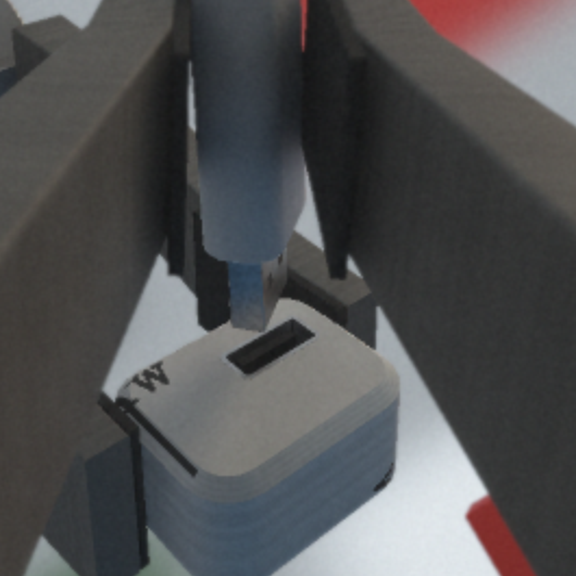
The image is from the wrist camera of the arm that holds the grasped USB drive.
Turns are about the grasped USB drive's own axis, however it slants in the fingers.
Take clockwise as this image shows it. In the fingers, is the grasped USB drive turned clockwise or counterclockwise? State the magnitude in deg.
clockwise, 19°
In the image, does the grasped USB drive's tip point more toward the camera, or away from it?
away
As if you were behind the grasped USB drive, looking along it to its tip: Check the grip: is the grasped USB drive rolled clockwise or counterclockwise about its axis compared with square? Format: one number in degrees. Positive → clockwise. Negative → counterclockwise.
19
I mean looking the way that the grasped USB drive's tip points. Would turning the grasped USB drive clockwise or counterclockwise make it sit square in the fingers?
counterclockwise
